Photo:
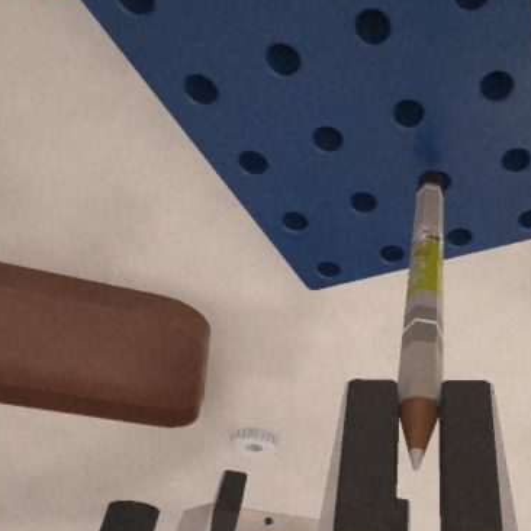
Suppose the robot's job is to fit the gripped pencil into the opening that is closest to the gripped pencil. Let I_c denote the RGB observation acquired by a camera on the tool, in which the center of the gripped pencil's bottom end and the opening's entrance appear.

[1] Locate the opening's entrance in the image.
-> [436, 183]

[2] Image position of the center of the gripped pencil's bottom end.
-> [430, 181]

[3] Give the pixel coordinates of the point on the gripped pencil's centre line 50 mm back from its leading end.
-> [427, 240]

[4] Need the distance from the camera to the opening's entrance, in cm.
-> 23.0 cm

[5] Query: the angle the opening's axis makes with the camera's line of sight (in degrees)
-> 39 deg

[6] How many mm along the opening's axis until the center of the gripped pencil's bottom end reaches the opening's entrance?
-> 6.7 mm

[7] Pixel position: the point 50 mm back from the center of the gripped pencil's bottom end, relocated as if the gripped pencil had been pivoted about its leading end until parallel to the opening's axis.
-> [431, 275]

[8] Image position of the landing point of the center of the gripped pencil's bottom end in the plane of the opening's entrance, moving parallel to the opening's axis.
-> [430, 170]

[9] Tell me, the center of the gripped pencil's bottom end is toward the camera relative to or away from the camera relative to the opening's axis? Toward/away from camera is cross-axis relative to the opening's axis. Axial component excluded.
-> toward

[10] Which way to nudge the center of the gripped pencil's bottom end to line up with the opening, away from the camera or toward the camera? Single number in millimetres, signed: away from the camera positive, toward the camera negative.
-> 6.6

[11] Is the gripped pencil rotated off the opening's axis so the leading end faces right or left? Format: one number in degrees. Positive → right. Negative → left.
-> 1

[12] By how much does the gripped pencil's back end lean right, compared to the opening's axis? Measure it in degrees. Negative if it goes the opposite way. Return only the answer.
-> -1

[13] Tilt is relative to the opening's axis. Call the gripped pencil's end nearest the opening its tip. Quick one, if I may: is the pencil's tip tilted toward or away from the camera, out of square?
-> Away

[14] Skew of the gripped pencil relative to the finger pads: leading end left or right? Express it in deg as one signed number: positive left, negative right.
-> -2
